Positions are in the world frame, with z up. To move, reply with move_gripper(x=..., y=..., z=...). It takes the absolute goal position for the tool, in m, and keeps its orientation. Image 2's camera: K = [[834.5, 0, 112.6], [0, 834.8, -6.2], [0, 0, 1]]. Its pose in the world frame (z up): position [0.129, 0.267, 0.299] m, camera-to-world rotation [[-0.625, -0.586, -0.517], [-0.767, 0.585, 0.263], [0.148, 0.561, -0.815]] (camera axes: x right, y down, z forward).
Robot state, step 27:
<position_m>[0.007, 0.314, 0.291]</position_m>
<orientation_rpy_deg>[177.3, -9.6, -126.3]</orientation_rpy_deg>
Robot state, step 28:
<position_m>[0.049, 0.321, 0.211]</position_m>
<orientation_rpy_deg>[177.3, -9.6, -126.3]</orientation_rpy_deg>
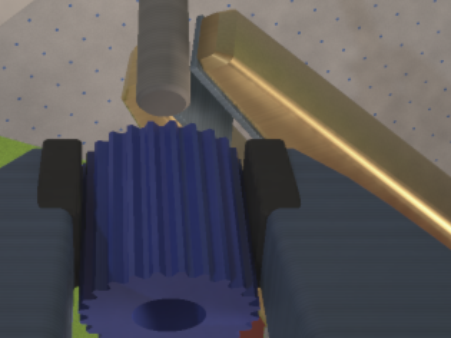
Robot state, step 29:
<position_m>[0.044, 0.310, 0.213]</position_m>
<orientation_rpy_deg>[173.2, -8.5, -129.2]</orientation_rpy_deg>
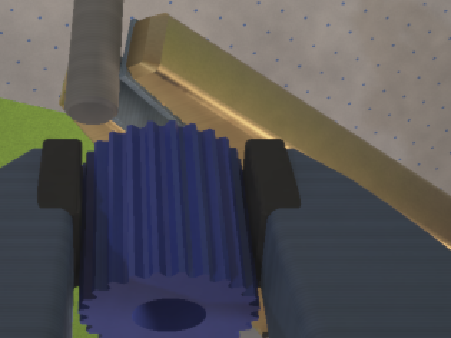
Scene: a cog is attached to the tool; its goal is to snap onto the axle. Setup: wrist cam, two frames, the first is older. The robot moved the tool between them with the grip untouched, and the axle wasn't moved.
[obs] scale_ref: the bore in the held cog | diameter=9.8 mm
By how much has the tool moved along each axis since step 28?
[-0.005, -0.011, 0.002]
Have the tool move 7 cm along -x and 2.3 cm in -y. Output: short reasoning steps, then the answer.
Now at [0.044, 0.310, 0.213]
Move by [-0.070, -0.023, 0.000]
x: 0.044 - 0.070 = -0.026
y: 0.310 - 0.023 = 0.287
z: 0.213 + 0.000 = 0.213
=> move_gripper(x=-0.026, y=0.287, z=0.213)
